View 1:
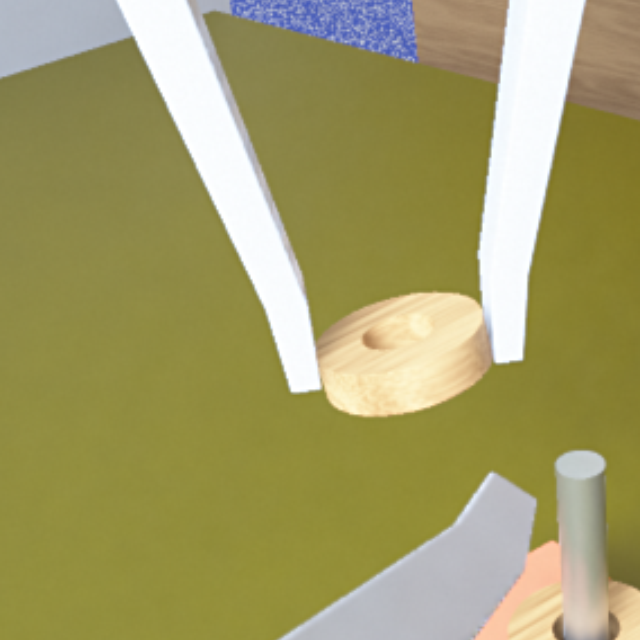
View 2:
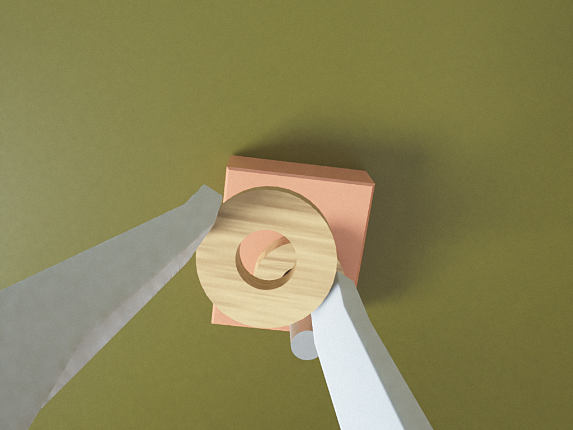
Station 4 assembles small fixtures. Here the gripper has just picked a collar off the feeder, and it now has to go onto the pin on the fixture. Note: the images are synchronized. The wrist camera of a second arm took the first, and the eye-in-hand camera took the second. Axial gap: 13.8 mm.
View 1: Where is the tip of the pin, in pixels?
[580, 464]
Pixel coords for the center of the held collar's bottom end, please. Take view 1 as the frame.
[410, 372]
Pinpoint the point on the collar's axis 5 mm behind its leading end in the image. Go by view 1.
[404, 351]
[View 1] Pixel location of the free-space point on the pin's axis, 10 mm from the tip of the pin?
[578, 423]
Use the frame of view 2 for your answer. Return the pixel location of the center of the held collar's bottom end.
[268, 252]
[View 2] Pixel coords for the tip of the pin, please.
[307, 345]
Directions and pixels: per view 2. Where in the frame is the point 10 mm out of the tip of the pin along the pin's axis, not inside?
[309, 363]
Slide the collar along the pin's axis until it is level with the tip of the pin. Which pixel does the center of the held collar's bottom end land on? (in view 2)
[268, 234]
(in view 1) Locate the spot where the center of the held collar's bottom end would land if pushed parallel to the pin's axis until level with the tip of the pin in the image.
[417, 428]
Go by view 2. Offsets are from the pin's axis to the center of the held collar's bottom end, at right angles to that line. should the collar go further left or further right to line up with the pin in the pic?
further right
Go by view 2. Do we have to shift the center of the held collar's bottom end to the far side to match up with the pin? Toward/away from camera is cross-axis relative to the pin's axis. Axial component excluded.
yes
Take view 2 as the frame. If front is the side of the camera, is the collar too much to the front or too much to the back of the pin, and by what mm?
Too much to the front, 37 mm.
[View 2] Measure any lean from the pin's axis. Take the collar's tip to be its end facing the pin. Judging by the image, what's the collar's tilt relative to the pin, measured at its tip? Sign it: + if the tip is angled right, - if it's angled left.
3°
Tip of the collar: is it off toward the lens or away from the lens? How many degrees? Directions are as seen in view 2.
Away from the lens, 9°
